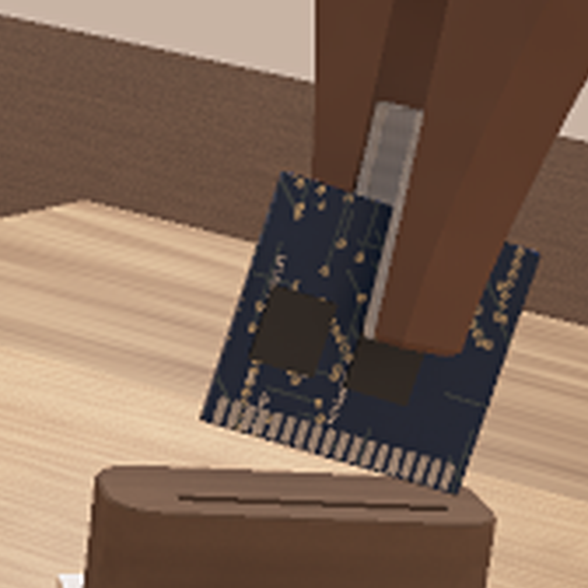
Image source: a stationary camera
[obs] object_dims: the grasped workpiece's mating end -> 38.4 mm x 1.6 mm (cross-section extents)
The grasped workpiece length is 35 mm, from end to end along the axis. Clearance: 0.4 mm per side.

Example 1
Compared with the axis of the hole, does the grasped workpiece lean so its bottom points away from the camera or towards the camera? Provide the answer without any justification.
Towards
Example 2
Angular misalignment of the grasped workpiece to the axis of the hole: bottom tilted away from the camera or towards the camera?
Towards
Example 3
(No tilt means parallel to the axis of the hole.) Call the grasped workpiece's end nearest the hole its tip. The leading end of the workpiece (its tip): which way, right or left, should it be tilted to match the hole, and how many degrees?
Right, 11°
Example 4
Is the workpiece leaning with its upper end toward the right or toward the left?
Its upper end is leaning toward the right.
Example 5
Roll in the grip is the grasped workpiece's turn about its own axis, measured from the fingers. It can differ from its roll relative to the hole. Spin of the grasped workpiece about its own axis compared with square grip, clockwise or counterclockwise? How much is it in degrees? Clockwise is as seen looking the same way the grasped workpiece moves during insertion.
Clockwise, 23 deg
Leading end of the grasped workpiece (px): (329, 458)
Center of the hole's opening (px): (314, 503)
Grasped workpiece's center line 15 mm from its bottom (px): (364, 354)
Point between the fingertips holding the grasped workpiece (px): (375, 336)
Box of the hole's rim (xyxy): [176, 495, 450, 511]
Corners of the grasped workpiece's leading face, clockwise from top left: (199, 419), (453, 493), (457, 495), (202, 421)
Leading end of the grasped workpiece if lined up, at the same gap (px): (321, 448)
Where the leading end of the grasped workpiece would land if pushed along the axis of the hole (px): (322, 513)
